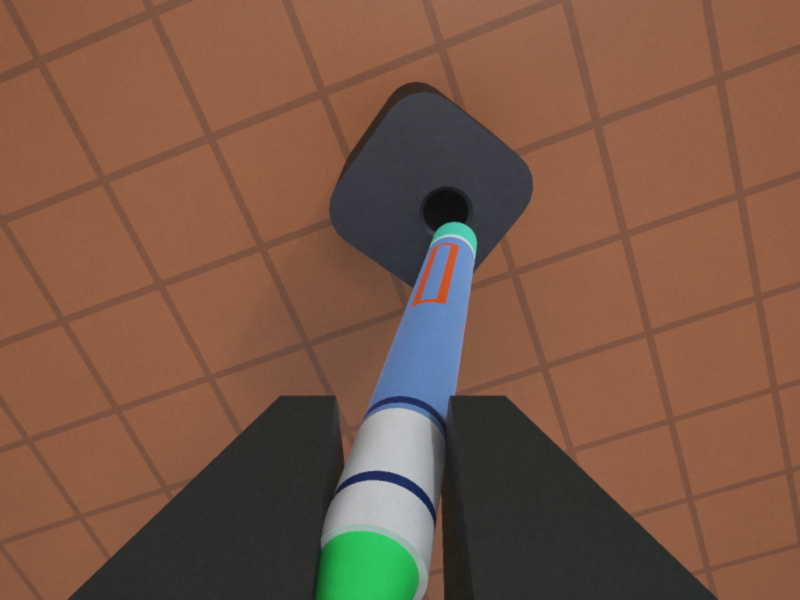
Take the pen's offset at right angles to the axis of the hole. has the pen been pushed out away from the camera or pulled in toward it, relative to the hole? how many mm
pushed out away from the camera, 5.9 mm

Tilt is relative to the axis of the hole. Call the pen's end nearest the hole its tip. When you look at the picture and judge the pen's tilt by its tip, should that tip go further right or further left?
The tip should go further left.

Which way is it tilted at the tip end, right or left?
right

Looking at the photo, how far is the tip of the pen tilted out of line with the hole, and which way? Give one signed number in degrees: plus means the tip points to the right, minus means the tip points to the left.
8.6°

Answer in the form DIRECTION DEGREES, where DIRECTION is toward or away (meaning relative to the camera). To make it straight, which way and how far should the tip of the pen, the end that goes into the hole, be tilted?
toward 3.3

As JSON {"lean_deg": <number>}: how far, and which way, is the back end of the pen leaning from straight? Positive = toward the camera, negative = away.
{"lean_deg": 3.3}

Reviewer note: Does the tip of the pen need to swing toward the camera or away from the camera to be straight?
The tip needs to swing 3.3° toward the camera.
